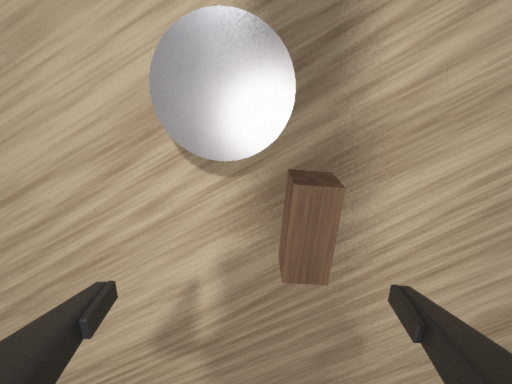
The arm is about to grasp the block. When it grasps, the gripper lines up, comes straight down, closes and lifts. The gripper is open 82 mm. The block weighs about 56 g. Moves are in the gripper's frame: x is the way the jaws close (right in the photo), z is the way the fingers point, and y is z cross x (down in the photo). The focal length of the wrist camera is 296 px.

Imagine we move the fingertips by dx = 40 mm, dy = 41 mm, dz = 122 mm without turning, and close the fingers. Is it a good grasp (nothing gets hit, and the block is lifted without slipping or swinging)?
Yes.

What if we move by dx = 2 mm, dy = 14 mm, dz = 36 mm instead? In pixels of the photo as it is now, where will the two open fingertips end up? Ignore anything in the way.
[163, 261] and [352, 264]

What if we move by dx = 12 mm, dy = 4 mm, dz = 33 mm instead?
[184, 245] and [382, 248]
